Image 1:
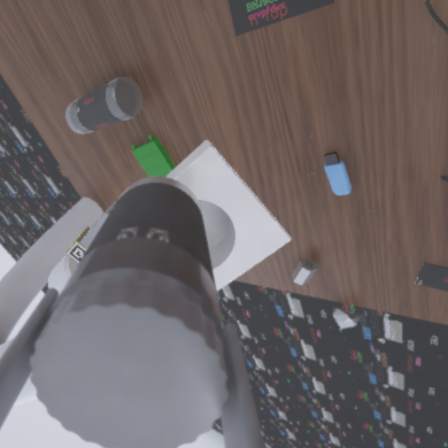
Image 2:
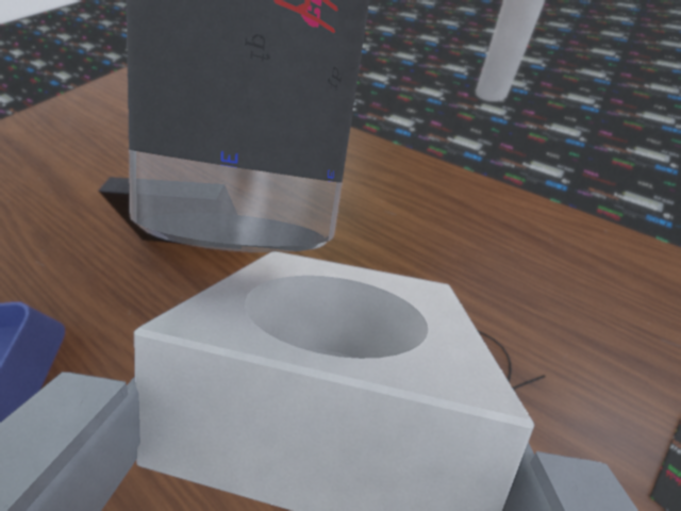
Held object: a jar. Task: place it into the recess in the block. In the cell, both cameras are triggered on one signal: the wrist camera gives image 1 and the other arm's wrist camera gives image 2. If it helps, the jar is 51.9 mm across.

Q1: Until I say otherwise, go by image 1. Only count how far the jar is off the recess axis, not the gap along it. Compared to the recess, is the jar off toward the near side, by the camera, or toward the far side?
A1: Toward the near side, 20 mm.
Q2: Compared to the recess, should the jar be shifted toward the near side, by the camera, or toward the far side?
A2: Toward the far side, 20 mm.
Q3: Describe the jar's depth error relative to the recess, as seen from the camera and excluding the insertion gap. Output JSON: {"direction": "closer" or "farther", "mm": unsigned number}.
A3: {"direction": "closer", "mm": 20}
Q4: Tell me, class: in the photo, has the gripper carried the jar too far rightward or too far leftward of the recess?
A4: It has carried it too far leftward.
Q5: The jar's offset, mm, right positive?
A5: -23 mm
